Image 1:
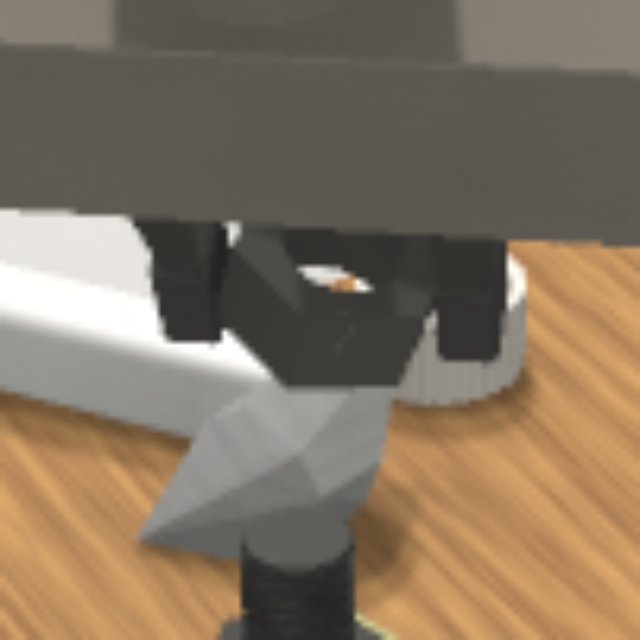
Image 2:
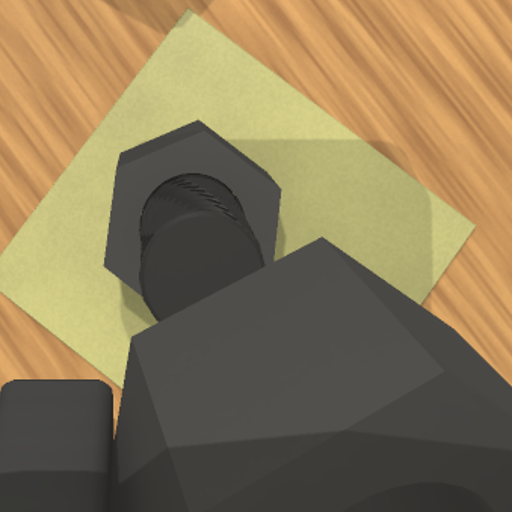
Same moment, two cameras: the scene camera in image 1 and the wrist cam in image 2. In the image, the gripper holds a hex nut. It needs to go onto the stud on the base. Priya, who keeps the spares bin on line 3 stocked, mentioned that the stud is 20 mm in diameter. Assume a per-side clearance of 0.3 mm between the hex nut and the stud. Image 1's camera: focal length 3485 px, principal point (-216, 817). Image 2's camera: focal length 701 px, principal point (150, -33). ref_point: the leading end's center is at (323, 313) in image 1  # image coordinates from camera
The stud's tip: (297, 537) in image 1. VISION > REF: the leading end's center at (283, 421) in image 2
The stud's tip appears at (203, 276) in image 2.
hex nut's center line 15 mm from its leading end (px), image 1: (343, 250)
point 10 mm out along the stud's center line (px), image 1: (297, 488)
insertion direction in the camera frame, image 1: [0.10, 0.77, 0.62]
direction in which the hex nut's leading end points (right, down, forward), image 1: [-0.08, 0.55, 0.83]
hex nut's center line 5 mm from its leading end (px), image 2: (308, 467)
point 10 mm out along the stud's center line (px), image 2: (208, 302)
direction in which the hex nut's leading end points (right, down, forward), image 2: [-0.25, -0.16, 0.96]
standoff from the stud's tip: 43 mm
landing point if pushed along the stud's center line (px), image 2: (230, 264)
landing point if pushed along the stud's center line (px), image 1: (323, 533)
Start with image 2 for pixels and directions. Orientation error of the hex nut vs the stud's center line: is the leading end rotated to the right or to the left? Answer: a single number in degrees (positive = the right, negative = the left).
-10
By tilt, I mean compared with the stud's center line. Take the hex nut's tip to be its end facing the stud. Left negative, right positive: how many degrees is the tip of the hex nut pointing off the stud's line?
-10°
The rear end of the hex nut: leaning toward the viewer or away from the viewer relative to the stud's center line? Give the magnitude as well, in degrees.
away, 18 degrees
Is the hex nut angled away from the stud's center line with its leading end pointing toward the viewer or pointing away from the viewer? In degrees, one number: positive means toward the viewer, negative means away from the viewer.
18
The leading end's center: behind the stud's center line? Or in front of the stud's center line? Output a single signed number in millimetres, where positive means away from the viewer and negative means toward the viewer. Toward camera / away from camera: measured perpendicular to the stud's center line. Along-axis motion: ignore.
-1
